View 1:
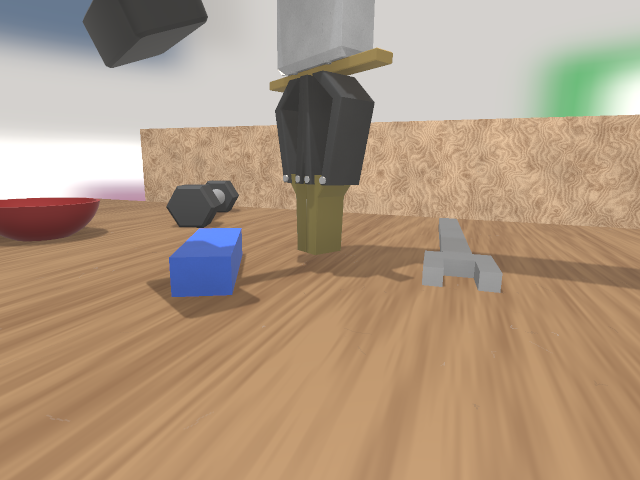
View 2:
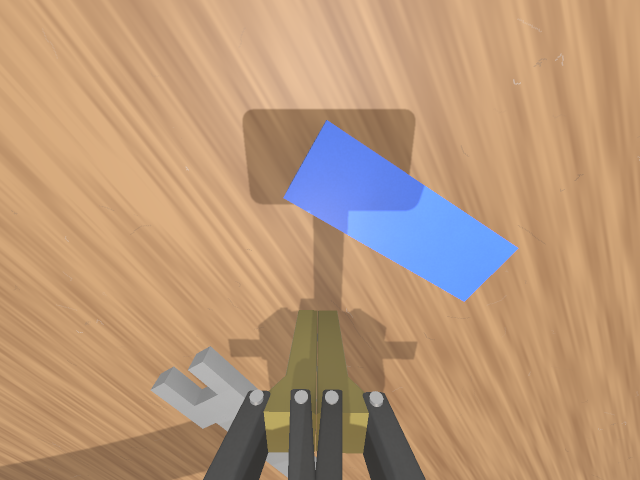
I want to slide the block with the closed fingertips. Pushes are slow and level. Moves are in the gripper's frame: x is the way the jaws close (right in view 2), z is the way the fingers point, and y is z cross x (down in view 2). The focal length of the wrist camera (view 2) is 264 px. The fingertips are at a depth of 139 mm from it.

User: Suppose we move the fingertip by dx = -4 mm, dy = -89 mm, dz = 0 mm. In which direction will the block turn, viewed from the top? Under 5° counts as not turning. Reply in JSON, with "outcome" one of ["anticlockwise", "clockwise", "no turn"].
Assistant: {"outcome": "clockwise"}

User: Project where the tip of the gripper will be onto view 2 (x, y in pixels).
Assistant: (310, 150)

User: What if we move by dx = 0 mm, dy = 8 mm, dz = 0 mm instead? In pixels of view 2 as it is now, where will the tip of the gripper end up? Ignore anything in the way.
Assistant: (317, 339)

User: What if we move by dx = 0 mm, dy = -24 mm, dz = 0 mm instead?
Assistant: (318, 290)
